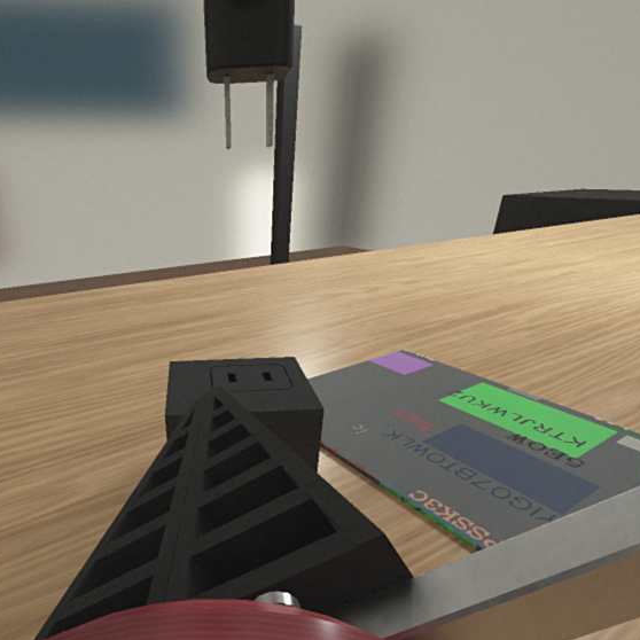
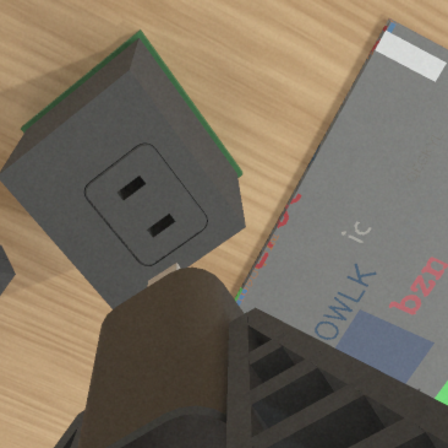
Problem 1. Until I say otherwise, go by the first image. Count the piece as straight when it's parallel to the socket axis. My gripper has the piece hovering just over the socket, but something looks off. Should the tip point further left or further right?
Further left.
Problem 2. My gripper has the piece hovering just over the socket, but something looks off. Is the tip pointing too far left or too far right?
Too far right.
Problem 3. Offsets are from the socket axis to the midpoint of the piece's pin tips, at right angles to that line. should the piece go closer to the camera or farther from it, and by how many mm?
closer to the camera, 12.6 mm
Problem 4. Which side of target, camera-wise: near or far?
Far.
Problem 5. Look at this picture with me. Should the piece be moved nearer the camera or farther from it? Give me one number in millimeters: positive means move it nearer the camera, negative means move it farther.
+12.6 mm
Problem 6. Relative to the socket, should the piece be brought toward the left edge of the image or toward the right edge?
It should be brought toward the right edge.
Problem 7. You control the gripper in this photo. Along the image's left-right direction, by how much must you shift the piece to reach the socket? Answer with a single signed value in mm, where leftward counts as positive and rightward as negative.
-1.5 mm
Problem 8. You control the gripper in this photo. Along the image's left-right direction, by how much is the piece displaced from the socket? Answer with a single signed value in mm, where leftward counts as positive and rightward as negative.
+1.5 mm
